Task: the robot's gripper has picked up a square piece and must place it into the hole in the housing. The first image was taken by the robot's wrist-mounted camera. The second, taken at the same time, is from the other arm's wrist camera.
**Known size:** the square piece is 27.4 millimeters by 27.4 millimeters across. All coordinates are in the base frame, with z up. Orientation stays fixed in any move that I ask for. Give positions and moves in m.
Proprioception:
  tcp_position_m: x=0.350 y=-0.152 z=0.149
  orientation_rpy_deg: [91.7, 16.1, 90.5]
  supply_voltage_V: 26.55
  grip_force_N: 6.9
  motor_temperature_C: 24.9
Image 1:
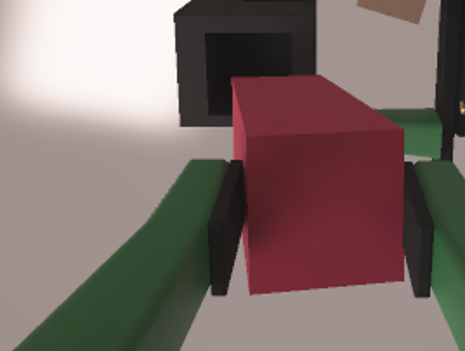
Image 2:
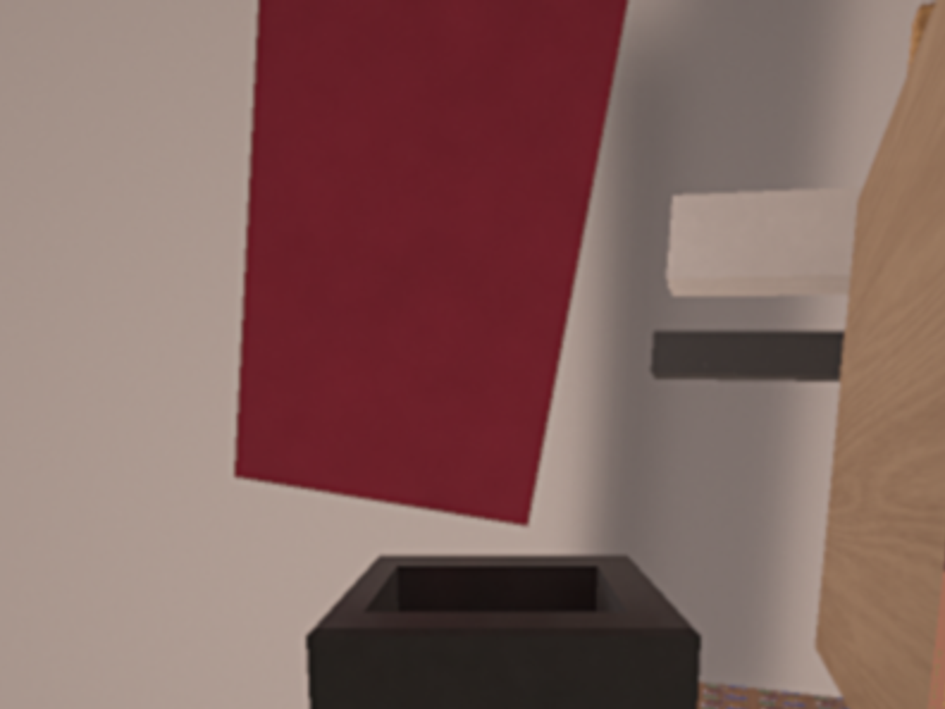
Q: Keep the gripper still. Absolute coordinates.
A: x=0.350 y=-0.152 z=0.149
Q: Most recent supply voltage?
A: 26.55 V
